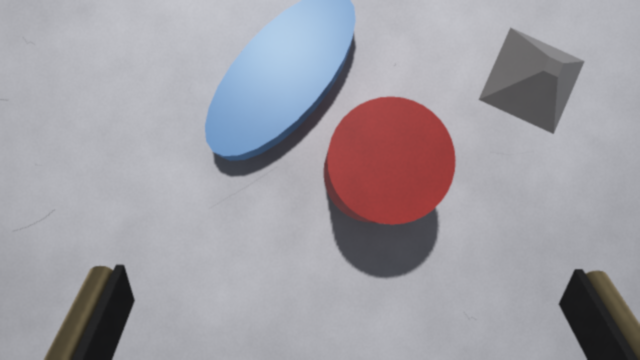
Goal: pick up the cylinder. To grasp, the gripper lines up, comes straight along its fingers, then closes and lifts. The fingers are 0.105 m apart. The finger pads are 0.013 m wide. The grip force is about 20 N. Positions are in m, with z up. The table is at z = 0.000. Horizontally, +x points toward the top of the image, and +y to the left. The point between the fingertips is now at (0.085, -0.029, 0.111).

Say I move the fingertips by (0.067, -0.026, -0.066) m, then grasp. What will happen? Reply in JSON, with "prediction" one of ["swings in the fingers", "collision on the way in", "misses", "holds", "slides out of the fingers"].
{"prediction": "slides out of the fingers"}
